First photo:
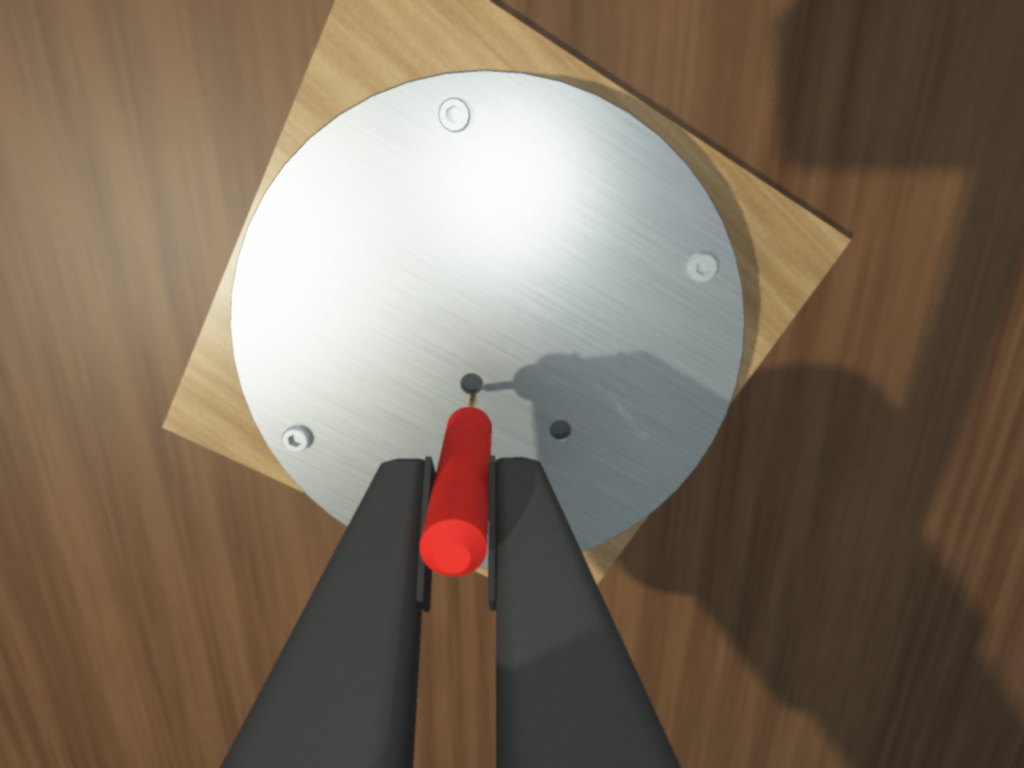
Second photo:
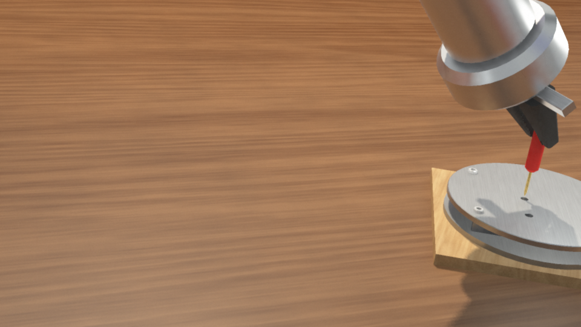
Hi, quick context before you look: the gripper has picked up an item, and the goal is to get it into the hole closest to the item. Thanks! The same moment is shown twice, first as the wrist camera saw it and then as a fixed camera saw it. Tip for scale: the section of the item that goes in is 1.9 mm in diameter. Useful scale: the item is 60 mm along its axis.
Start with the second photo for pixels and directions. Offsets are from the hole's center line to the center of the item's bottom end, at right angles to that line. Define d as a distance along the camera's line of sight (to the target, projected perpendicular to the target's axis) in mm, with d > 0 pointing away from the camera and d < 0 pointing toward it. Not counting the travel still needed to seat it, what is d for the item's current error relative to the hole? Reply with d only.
-1.2
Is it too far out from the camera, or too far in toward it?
Too far in toward the camera, 1.2 mm.
